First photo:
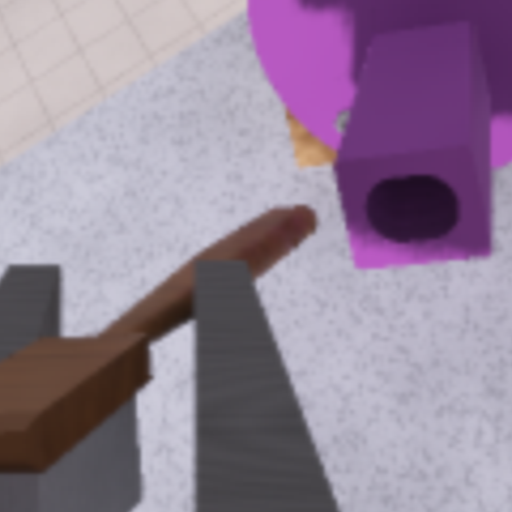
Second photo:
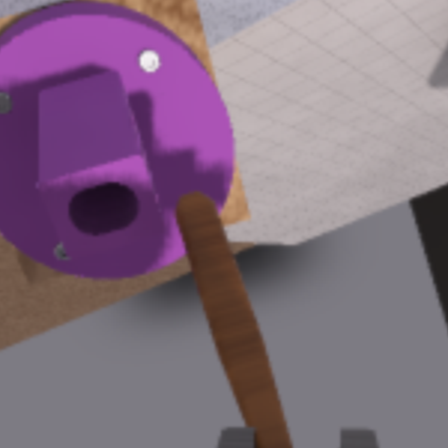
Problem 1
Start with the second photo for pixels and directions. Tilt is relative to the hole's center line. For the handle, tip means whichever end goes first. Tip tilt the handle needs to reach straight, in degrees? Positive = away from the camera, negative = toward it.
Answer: +18°

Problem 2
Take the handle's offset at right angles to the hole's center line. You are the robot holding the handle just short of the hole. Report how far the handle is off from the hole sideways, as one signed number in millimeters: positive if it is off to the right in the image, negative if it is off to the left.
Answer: +19.0 mm

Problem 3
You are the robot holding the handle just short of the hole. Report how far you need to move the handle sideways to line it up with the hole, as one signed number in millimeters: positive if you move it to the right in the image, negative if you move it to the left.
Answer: -19.0 mm

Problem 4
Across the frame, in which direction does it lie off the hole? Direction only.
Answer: right
